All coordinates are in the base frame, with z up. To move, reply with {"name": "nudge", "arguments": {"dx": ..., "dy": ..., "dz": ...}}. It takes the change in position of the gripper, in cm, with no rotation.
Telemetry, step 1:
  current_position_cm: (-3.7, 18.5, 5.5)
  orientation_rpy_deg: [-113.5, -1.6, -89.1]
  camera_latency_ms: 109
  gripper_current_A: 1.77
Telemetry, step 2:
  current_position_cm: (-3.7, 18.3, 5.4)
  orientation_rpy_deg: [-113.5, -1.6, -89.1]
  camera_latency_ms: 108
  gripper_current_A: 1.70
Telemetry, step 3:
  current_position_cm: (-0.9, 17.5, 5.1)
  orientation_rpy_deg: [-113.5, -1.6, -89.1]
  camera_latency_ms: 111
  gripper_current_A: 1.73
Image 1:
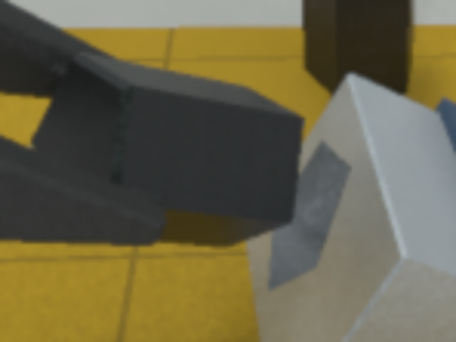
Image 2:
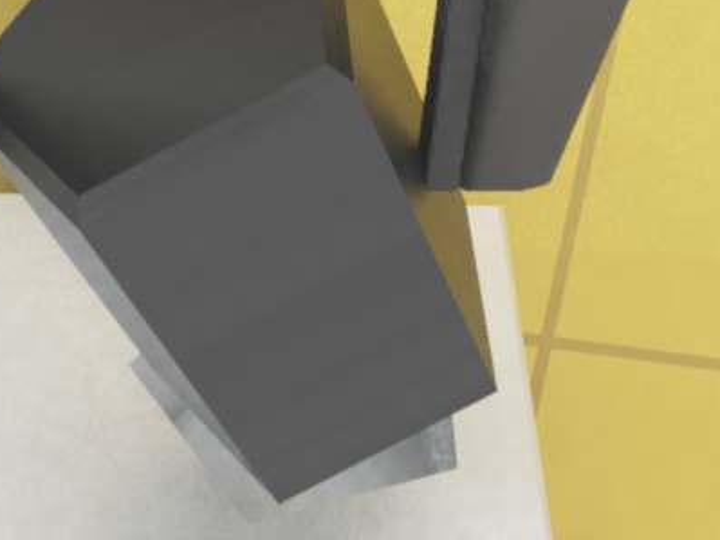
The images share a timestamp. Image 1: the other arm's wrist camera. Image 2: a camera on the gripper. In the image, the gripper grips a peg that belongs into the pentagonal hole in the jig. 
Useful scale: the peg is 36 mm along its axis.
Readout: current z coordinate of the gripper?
5.1
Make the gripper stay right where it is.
{"name": "nudge", "arguments": {"dx": 0.0, "dy": 0.0, "dz": 0.0}}
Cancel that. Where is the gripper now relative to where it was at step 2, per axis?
(2.8, -0.8, -0.3)
